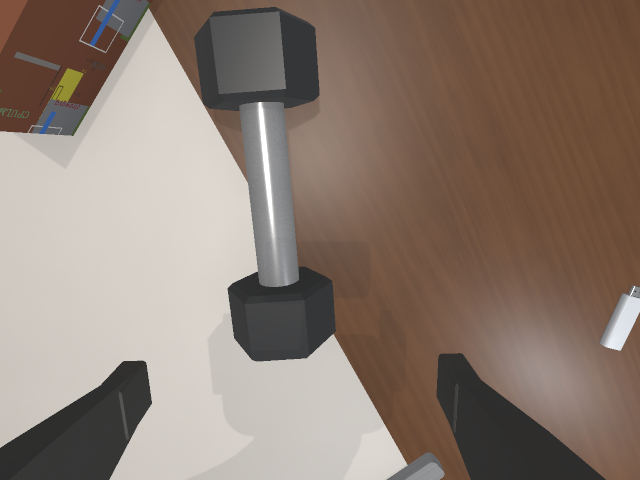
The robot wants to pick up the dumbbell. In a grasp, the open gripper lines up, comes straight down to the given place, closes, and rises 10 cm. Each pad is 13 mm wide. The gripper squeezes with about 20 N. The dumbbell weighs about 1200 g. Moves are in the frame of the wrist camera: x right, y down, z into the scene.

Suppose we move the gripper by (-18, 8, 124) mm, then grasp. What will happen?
It swings in the fingers, since they grip too far from its center of mass.

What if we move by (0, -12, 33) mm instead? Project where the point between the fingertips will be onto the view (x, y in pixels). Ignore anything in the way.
(298, 318)

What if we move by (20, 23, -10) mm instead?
(360, 473)

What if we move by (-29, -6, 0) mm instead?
(199, 358)

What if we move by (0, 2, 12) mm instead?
(295, 372)

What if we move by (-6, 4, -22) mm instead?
(264, 427)

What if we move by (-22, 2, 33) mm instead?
(242, 353)
